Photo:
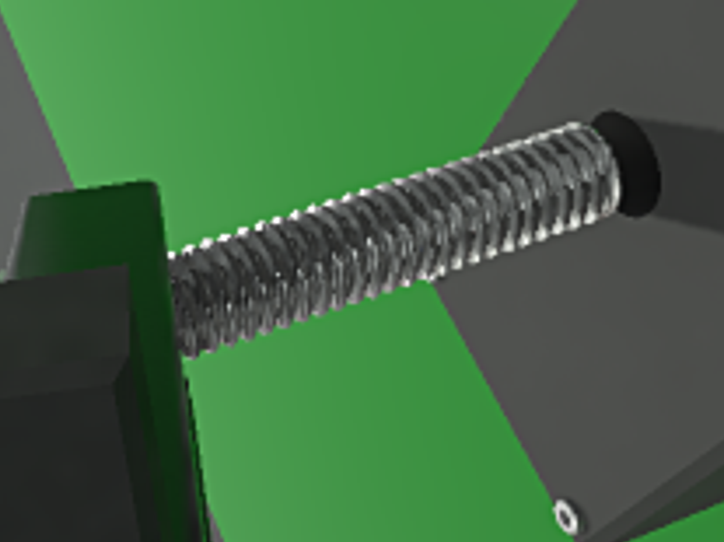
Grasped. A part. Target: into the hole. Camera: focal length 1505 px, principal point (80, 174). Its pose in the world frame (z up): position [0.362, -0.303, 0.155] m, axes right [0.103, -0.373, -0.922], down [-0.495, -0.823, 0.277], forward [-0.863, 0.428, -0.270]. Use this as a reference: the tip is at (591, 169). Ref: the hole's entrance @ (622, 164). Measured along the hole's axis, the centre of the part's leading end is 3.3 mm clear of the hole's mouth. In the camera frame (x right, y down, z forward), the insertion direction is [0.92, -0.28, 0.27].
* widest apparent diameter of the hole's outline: 112 px
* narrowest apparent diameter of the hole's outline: 67 px
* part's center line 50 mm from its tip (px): (205, 297)
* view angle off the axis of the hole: 55°
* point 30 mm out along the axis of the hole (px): (399, 238)
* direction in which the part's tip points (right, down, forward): [0.92, -0.28, 0.27]
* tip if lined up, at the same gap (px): (598, 172)
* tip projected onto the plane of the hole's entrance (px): (615, 161)
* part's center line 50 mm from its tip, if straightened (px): (205, 297)
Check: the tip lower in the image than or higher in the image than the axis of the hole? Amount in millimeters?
higher, 0.6 mm
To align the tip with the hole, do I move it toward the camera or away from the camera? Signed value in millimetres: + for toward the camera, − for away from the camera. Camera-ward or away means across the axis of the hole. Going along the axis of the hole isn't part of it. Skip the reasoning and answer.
+1.1
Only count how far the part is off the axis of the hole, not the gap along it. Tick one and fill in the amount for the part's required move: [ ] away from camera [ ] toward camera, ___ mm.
Toward camera, 1.1 mm
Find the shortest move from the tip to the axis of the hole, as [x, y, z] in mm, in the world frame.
[0.8, -0.9, 0.0]
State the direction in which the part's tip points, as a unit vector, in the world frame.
[0.00, 0.00, -1.00]
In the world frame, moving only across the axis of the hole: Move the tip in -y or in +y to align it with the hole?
-y
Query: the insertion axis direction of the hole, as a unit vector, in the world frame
[0.00, 0.00, -1.00]
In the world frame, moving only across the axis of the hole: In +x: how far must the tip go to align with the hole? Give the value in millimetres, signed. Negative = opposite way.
+0.8
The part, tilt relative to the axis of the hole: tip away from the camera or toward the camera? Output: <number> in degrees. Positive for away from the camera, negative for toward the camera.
0
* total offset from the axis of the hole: 1.3 mm
